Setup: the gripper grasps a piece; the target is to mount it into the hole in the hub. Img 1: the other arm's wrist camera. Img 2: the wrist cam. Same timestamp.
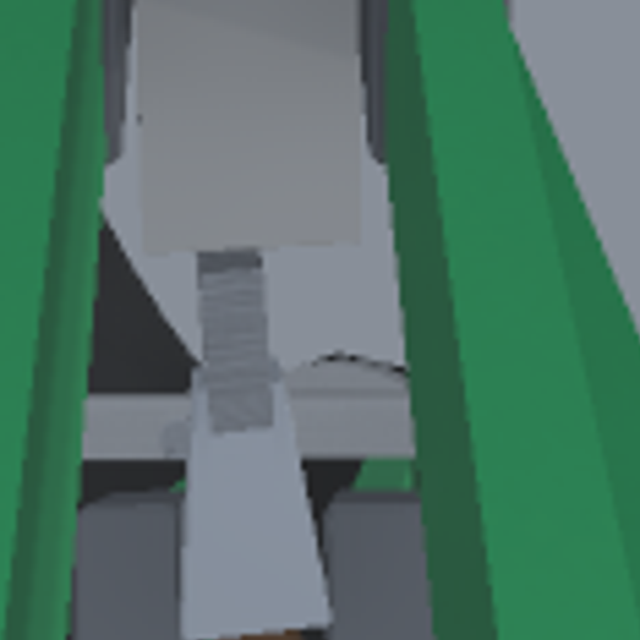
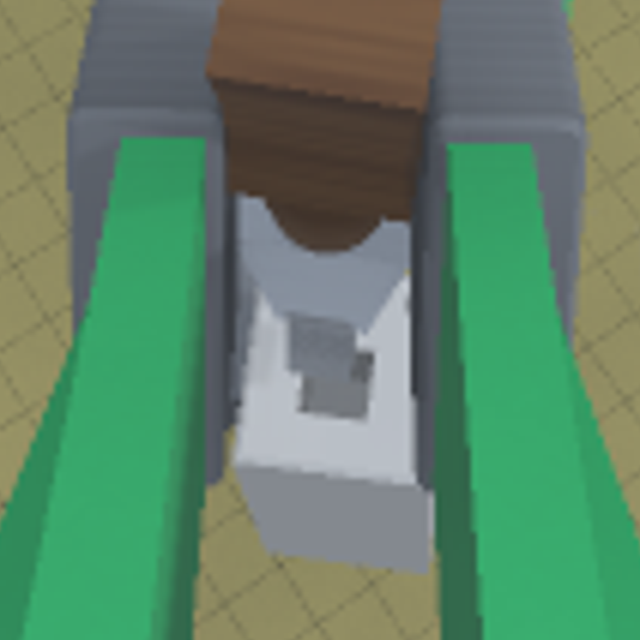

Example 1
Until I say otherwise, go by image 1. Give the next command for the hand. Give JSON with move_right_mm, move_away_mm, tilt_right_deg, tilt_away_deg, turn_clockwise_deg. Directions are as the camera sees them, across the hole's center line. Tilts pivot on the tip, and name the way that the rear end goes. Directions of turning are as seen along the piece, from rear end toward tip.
{"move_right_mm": 0.8, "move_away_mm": 1.2, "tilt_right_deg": -3, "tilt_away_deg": 1, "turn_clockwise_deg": -2}
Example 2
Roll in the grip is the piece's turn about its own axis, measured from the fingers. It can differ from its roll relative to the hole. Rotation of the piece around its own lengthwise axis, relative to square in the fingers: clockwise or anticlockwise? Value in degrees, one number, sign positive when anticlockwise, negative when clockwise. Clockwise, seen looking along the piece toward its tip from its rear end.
-8.5
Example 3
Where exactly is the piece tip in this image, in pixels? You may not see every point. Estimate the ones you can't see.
x=228, y=252
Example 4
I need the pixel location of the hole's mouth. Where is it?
x=238, y=174
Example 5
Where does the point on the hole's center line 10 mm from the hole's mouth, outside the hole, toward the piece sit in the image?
x=240, y=291
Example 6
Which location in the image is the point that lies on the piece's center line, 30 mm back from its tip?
x=253, y=592
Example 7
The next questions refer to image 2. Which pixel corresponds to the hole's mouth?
x=335, y=381
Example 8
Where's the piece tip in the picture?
x=323, y=347
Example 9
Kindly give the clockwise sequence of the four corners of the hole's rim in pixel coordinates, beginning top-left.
x=306, y=343, x=374, y=351, x=365, y=420, x=296, y=411
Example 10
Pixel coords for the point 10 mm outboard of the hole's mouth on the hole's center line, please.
x=330, y=349
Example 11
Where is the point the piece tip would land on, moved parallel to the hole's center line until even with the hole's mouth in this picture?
x=326, y=365
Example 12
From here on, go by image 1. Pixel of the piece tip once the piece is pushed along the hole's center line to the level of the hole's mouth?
x=226, y=183
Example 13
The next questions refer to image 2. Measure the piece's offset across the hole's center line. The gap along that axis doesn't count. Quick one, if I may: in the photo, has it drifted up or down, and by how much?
Up, 1.2 mm
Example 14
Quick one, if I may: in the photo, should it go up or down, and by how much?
Down, 1.2 mm
